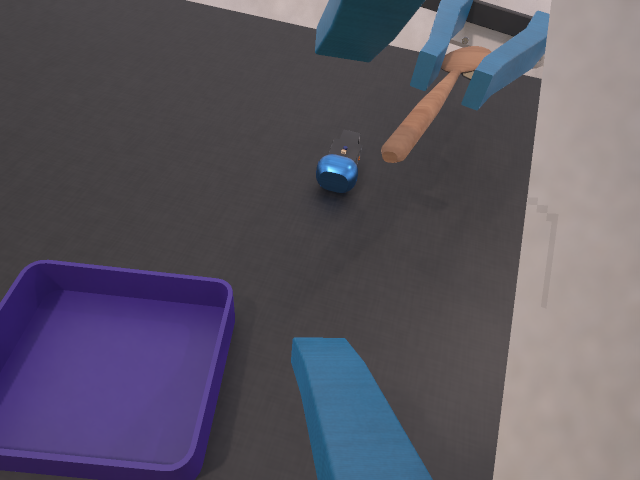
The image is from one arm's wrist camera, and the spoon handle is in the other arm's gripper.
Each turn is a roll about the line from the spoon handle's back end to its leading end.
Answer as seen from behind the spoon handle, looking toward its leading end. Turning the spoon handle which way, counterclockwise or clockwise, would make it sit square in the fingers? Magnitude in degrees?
18 degrees counterclockwise
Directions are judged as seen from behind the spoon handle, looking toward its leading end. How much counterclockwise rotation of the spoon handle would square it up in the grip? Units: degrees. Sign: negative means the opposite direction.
18
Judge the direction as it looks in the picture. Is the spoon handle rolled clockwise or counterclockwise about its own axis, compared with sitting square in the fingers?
counterclockwise
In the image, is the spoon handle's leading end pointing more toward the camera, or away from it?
toward
